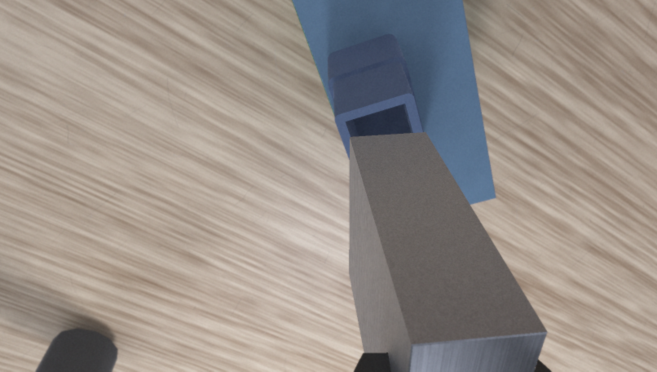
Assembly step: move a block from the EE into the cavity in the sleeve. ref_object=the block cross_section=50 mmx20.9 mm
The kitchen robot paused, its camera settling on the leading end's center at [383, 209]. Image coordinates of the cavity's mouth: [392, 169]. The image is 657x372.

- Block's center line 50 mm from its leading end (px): [431, 349]
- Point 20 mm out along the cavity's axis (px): [399, 200]
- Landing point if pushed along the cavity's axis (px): [371, 139]
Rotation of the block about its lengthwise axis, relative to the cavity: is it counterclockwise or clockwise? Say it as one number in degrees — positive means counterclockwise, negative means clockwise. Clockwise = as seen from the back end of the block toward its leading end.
-18
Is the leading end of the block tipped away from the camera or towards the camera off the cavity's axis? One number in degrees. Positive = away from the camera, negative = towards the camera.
1
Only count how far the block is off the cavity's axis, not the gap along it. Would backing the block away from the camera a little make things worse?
No
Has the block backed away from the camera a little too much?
No
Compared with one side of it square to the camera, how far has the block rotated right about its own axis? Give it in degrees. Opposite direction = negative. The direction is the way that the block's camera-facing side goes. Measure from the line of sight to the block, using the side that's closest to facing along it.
17
